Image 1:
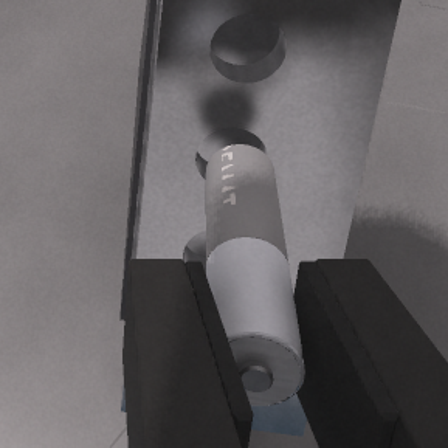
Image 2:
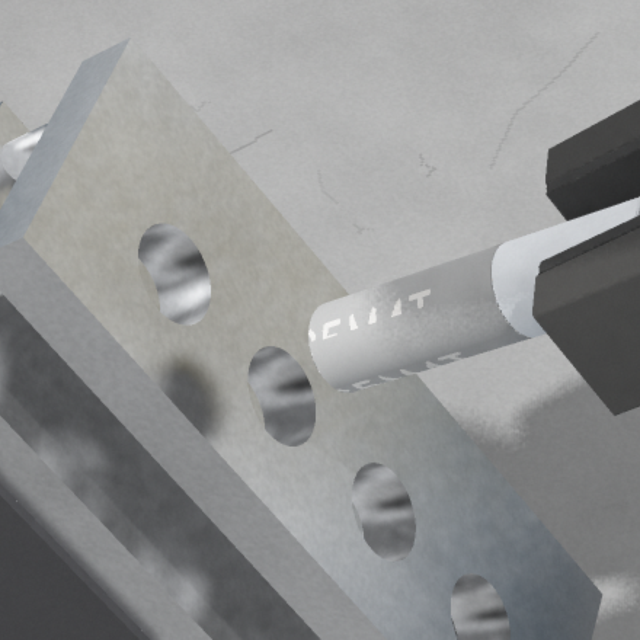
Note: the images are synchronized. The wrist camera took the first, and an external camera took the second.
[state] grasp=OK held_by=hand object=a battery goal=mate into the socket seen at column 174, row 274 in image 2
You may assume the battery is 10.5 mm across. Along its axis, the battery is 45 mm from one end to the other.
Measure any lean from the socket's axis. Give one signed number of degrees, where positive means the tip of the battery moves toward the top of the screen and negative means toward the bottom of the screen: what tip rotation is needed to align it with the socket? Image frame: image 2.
-1.9
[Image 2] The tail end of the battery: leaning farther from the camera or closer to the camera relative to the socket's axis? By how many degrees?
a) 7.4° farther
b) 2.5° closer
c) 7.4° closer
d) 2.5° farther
b
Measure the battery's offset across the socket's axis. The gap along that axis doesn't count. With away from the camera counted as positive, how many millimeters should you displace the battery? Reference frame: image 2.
-9 mm
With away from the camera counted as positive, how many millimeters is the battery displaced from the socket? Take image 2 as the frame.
9 mm
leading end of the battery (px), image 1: (239, 172)
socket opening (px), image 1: (247, 49)
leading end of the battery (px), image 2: (336, 348)
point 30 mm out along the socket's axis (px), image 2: (383, 187)
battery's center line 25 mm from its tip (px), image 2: (516, 291)
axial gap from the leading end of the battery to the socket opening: 11 mm
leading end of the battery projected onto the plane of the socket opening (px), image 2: (263, 375)
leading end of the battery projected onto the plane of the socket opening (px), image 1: (233, 140)
